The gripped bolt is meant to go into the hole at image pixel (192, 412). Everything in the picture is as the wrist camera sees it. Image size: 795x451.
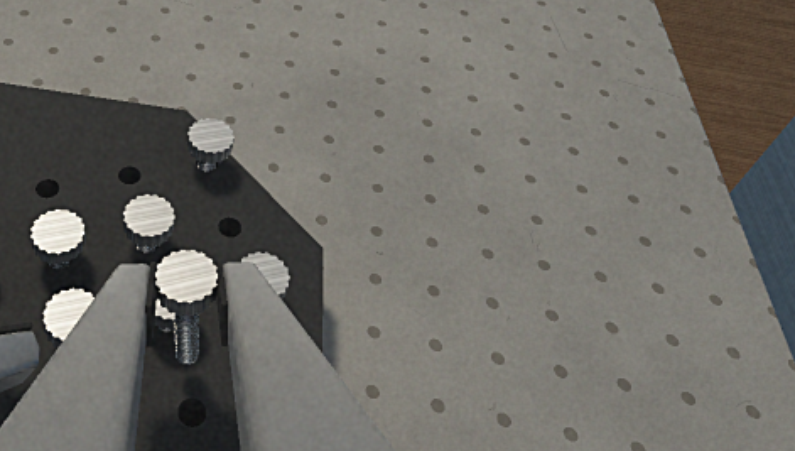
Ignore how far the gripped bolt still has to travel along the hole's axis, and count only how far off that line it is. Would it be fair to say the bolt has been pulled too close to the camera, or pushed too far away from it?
pushed
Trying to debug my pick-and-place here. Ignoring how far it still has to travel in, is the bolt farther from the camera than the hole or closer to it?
Farther
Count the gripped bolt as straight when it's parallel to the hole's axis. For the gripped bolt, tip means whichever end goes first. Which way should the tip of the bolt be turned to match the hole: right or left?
Left
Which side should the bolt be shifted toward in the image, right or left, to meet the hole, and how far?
Right, 3.6 mm
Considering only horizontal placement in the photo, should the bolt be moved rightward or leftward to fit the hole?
It should be moved rightward.
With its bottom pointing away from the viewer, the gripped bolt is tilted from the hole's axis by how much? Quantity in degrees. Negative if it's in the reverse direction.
-3
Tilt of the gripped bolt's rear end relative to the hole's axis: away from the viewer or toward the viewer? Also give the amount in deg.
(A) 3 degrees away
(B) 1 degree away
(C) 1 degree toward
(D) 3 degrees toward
A
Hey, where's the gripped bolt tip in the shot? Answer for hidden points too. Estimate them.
(187, 354)
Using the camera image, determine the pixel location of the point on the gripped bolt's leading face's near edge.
(185, 365)
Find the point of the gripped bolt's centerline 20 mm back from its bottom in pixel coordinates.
(186, 307)
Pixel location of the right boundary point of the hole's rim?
(206, 415)
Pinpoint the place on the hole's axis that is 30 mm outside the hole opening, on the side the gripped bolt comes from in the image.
(202, 353)
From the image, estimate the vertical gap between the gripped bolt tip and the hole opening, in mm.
8.1
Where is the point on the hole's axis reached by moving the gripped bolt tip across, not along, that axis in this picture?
(194, 397)
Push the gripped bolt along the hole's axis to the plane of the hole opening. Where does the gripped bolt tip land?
(184, 369)
